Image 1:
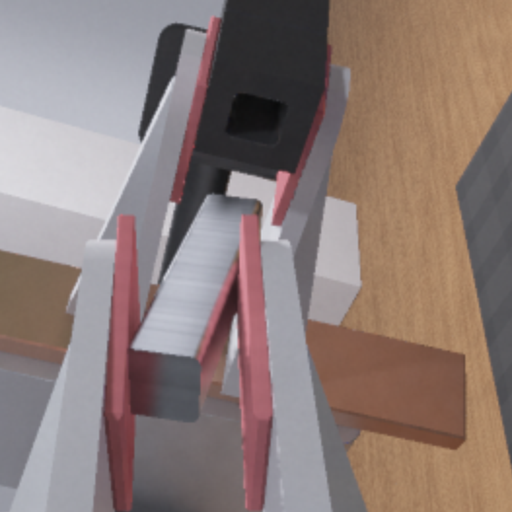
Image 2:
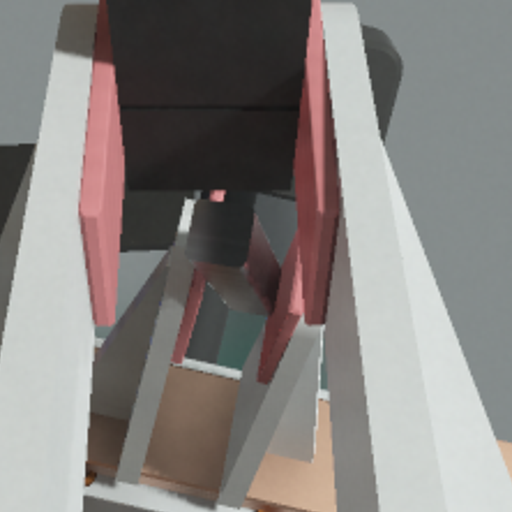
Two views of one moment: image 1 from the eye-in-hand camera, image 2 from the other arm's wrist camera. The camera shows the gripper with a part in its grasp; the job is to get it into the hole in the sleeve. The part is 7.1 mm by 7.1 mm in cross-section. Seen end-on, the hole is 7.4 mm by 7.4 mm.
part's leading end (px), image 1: [232, 223]
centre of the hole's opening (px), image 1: [256, 120]
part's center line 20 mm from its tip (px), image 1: [200, 298]
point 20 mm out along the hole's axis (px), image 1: [243, 214]
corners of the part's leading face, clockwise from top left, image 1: [205, 193], [263, 199], [259, 253], [203, 246]
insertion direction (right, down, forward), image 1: [0.12, -0.73, 0.67]
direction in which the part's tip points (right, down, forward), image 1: [0.20, -0.49, 0.85]
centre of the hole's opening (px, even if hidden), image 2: [209, 123]
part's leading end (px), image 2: [219, 232]
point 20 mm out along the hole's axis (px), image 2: [209, 224]
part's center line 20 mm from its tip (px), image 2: [241, 266]
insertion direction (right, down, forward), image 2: [0.00, -0.57, -0.82]
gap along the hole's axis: 22.1 mm
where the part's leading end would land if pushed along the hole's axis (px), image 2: [221, 122]
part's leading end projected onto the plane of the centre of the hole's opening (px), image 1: [248, 118]
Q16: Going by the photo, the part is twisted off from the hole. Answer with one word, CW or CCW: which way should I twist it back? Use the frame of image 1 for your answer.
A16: CW
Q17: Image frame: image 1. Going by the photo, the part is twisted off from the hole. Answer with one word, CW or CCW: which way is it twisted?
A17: CCW
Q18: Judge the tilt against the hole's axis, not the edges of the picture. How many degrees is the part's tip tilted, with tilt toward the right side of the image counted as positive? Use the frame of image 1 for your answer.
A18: 6°
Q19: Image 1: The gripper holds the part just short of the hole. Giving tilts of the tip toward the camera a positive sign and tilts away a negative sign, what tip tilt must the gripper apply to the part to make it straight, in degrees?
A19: +17°
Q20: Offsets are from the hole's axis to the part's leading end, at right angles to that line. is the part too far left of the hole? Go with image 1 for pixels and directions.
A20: yes
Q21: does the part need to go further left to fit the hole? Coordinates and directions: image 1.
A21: no
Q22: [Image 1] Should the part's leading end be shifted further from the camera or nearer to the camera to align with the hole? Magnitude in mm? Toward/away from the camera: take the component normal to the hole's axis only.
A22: 0.2 mm further
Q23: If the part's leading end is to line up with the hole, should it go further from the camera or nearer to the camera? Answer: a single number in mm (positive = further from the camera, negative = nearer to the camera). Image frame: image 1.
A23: 0.2
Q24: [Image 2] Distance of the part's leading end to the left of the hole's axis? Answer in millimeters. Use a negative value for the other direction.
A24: -1.2
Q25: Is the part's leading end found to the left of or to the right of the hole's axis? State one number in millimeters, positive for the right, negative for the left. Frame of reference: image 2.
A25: 1.2
